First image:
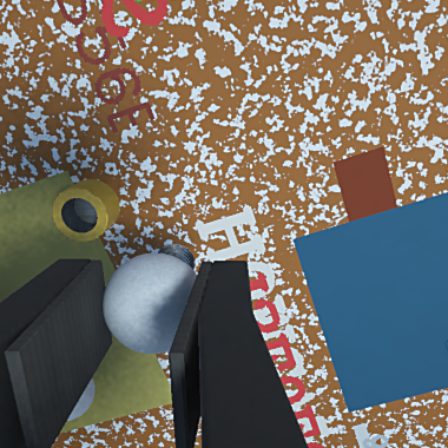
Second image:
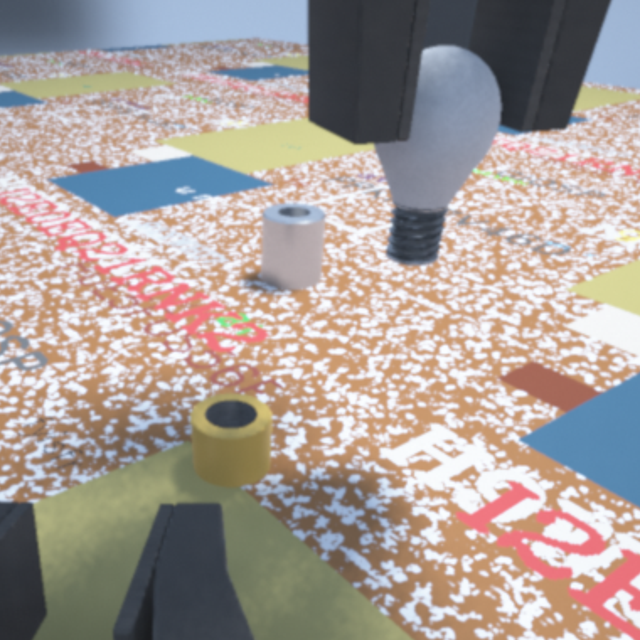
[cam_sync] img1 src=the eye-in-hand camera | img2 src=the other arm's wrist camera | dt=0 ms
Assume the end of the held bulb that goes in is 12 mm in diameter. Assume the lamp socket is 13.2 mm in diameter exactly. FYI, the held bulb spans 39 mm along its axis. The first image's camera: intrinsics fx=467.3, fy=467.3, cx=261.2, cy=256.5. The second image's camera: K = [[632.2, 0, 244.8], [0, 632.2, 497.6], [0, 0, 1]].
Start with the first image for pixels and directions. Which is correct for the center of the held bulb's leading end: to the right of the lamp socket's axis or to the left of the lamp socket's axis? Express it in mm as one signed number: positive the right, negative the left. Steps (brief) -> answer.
Leading end at (175, 262), lamp socket at (79, 215)
Gap along the axis ≈ 35.5 mm
Pushed straight in, it lands at (193, 225)
Its miss has a component of 113.4 px to the right
Scale that way ≈ 2.73 px/mm
Offset = 113.4 / 2.73 = 41.5 mm
=> 41.5
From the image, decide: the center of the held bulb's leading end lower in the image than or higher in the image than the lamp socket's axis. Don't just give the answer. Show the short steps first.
Leading end at (175, 262), lamp socket at (79, 215)
Gap along the axis ≈ 35.5 mm
Pushed straight in, it lands at (193, 225)
Its miss has a component of 9.6 px toward the bottom of the picture
Scale that way ≈ 2.64 px/mm
Offset = 9.6 / 2.64 = 3.6 mm
=> lower
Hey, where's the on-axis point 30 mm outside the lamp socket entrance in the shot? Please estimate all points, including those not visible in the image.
(42, 243)
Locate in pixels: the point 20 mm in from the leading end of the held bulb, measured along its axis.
(161, 291)
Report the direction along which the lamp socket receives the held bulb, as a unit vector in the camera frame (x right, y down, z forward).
[0.02, -0.36, 0.93]
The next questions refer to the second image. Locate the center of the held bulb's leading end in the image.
(411, 257)
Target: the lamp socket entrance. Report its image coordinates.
(231, 413)
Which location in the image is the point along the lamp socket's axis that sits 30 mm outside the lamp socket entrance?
(229, 297)
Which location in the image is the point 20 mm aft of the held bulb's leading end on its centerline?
(428, 158)
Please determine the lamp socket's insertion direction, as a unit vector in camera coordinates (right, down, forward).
[0.00, 0.76, 0.65]
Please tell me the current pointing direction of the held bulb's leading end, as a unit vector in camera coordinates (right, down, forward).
[0.00, 0.76, 0.65]
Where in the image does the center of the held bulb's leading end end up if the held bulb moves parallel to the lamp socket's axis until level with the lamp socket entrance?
(387, 394)
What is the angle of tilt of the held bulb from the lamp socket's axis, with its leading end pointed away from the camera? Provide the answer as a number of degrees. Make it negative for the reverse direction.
0
